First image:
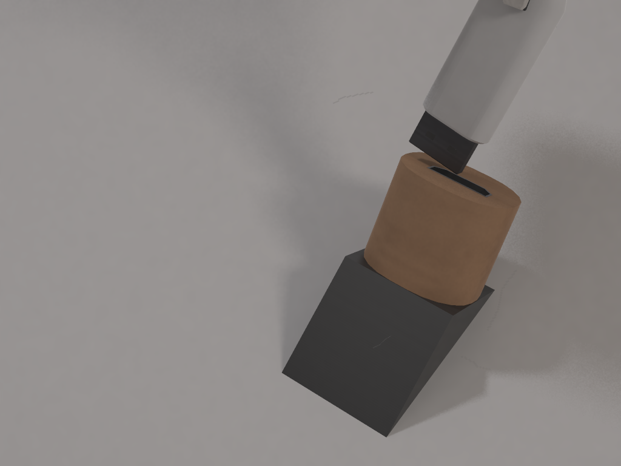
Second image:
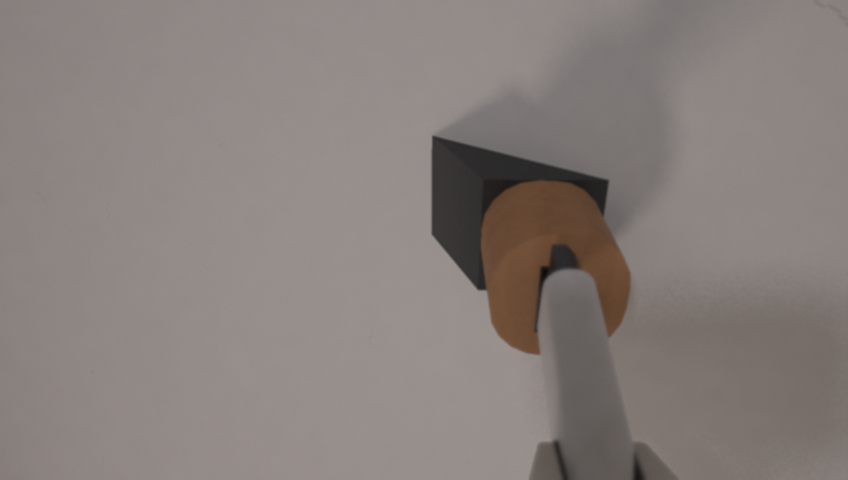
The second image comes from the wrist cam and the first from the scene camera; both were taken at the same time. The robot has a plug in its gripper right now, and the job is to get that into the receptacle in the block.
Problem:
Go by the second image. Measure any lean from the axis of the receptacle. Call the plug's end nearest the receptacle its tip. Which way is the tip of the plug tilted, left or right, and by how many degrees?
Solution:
Right, 5 degrees

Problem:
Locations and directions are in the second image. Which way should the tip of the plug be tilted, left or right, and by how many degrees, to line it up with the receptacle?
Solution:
Left, 5 degrees

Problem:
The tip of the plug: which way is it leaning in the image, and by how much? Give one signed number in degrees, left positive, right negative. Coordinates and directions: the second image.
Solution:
-5°

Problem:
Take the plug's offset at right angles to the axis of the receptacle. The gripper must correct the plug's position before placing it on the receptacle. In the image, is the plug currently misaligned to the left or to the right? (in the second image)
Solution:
To the right

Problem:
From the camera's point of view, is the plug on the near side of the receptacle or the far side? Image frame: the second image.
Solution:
The near side.

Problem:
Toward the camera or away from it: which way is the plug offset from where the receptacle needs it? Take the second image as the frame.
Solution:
Toward

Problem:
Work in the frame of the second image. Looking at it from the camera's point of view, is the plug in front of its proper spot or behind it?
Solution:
front

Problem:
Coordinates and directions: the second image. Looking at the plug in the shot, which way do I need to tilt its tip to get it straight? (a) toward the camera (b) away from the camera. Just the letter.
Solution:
b
